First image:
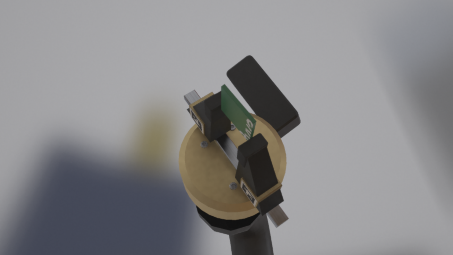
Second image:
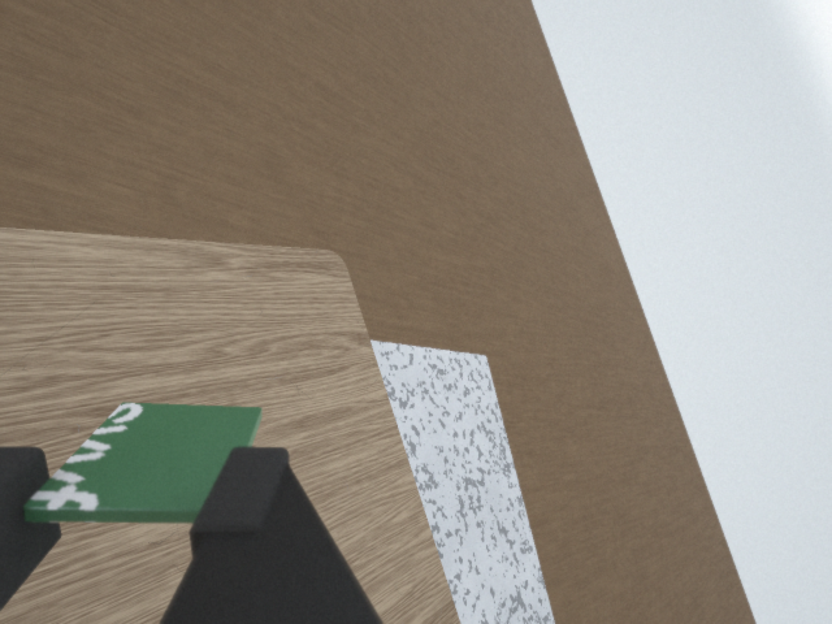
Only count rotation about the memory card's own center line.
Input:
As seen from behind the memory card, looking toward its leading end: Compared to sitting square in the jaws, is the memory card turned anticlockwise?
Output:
no
